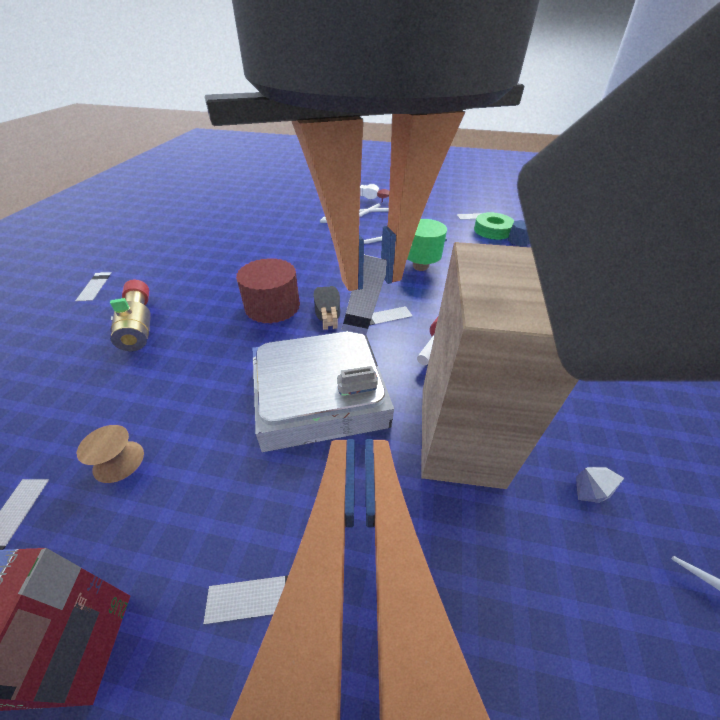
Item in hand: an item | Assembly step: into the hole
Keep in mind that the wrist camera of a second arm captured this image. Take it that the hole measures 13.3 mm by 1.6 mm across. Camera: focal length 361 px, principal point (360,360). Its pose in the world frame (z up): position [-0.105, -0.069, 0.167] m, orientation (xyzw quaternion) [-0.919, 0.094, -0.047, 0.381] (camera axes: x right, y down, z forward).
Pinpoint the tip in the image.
(353,332)
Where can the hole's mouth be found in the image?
(357,371)
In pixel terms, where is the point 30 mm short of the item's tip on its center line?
(369,278)
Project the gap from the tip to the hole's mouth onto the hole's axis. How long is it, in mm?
18.7 mm
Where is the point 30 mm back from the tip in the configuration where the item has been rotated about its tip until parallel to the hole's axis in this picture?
(353,279)
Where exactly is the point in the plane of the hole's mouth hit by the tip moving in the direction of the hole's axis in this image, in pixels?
(353,359)
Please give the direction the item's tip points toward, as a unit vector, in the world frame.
[-0.24, -0.03, -0.97]
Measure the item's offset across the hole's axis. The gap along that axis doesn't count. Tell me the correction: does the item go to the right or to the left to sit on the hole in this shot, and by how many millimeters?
To the right, 2.1 millimeters
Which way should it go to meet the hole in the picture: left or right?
Right
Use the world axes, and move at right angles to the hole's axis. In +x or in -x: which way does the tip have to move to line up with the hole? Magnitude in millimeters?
+x, 0.3 mm
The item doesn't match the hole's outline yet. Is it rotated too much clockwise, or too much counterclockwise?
It's rotated too much clockwise.
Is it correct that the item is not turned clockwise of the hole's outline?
No
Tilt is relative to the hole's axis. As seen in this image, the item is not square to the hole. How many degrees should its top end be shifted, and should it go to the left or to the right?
13.3 degrees, to the left
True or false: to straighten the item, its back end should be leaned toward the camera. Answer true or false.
true
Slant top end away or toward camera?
toward
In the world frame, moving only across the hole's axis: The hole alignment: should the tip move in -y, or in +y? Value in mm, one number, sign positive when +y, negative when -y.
-8.8
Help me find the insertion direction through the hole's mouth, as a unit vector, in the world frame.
[0.00, 0.00, -1.00]
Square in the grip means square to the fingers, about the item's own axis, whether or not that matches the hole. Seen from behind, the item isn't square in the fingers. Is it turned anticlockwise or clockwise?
clockwise
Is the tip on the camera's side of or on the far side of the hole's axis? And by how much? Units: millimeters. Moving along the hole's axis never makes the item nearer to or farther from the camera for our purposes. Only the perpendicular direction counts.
far side, 8.6 mm
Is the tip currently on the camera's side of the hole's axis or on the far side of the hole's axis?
far side
